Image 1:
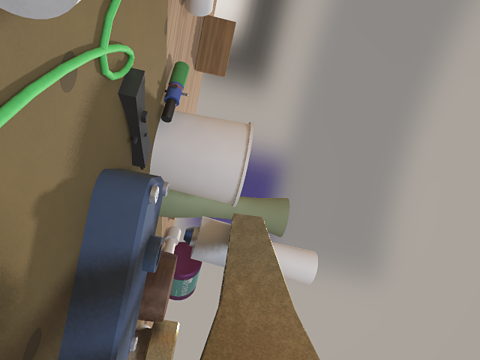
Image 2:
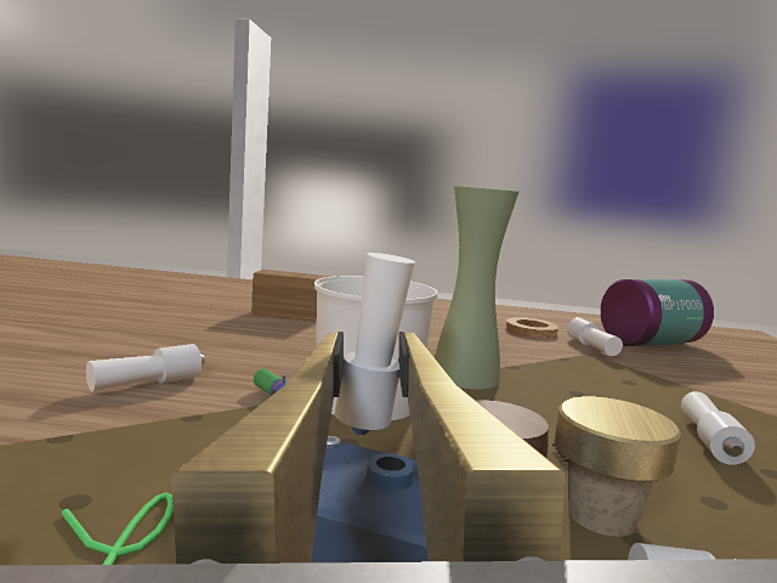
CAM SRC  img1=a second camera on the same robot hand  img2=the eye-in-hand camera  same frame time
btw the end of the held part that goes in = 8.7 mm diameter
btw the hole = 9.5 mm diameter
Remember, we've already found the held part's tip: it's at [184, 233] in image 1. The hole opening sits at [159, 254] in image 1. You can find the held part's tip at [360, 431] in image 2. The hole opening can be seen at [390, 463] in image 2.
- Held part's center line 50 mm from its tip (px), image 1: [294, 263]
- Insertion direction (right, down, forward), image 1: [-0.97, -0.20, -0.09]
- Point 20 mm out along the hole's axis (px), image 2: [396, 405]
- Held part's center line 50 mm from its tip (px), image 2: [386, 281]
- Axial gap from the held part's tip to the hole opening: 8.9 mm
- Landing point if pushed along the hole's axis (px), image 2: [358, 457]
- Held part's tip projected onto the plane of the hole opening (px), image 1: [163, 229]

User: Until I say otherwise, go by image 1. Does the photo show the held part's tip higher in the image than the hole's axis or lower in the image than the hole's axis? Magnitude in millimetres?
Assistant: Higher, 10.5 mm

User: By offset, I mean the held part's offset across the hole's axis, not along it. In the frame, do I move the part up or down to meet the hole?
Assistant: down

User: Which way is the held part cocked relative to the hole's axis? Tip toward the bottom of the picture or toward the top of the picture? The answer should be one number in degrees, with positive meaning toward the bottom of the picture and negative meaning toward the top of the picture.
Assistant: -4

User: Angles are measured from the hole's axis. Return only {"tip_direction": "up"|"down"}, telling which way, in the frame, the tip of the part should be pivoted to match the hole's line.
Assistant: {"tip_direction": "down"}

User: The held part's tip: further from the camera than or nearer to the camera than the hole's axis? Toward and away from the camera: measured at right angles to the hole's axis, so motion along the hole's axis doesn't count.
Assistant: Nearer

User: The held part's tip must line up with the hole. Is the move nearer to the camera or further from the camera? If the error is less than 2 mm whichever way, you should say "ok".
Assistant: Further

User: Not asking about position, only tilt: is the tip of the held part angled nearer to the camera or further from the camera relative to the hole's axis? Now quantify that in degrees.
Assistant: Nearer, 3°
